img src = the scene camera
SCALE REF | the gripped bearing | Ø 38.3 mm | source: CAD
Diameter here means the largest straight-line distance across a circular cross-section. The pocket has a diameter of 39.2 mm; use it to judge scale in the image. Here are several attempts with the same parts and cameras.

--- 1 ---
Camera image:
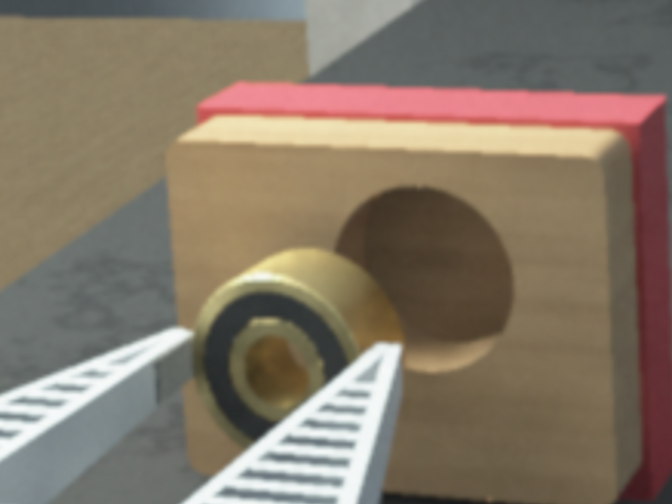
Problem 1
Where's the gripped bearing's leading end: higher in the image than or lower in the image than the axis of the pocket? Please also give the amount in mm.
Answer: lower, 11 mm
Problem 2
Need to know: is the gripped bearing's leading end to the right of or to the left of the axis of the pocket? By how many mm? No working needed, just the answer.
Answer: left, 17 mm
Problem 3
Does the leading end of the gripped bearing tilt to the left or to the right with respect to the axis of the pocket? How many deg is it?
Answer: right, 5 degrees
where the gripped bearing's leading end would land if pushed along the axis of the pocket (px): (343, 320)

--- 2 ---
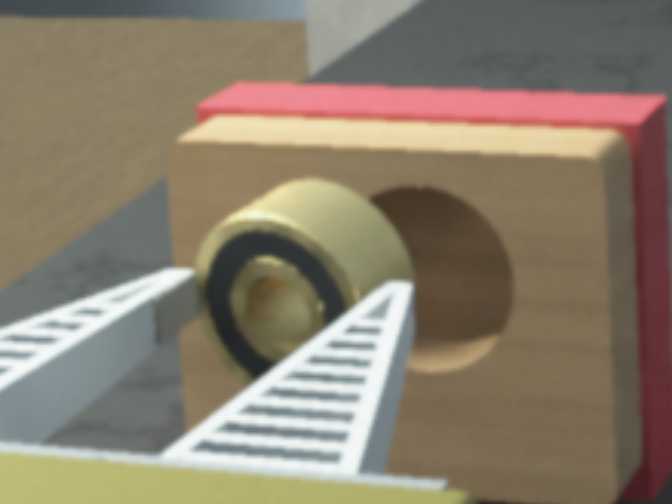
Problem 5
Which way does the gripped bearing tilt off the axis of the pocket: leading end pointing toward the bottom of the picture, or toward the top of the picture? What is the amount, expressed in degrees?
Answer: up, 6 degrees
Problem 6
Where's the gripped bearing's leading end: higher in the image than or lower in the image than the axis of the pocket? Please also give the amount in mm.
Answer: higher, 11 mm
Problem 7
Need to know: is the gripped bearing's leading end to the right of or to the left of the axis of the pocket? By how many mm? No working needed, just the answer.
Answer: left, 6 mm
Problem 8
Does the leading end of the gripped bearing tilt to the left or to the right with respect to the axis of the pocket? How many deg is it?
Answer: right, 12 degrees
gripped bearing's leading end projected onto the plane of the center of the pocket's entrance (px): (394, 225)

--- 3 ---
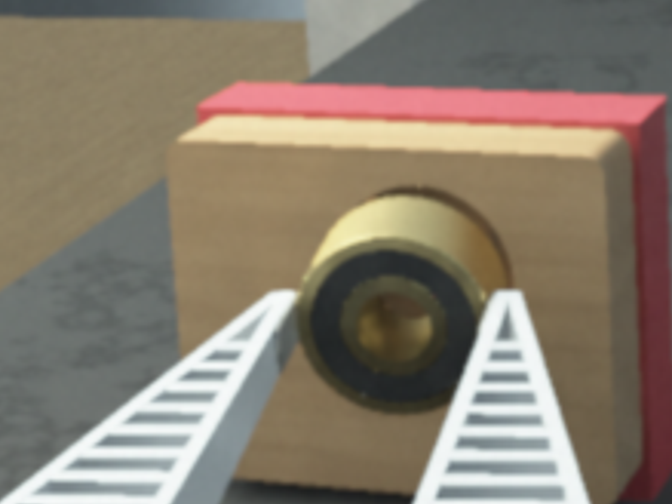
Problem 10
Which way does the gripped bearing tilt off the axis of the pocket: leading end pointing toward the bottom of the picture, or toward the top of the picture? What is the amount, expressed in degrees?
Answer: up, 7 degrees
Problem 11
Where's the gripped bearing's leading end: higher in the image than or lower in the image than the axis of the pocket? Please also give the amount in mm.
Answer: higher, 2 mm
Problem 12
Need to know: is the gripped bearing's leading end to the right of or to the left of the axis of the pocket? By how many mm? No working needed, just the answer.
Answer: right, 2 mm
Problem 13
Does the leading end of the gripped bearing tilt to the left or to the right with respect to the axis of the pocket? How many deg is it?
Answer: left, 9 degrees
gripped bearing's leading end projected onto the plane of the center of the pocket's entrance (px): (429, 270)

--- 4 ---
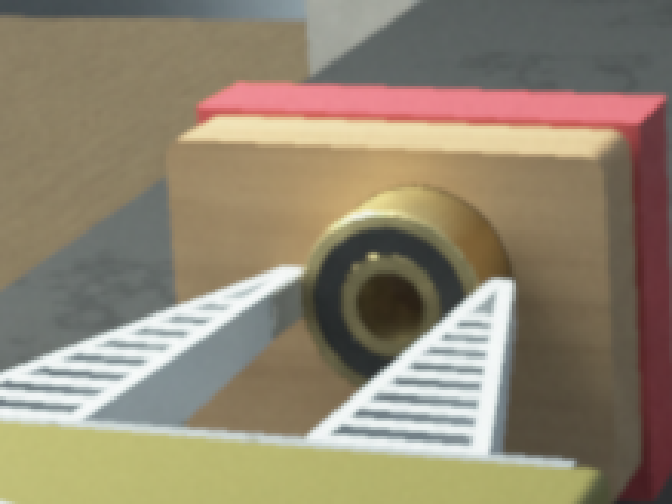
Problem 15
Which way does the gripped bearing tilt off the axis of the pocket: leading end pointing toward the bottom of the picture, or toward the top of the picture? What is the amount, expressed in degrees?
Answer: 0 degrees
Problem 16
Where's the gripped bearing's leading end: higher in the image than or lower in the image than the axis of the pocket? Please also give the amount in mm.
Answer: 0 mm
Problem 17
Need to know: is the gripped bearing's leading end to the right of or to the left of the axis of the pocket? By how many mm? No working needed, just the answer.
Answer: 0 mm
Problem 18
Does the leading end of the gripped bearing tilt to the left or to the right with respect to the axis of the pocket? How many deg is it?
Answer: 0 degrees
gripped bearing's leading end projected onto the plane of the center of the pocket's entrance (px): (422, 278)
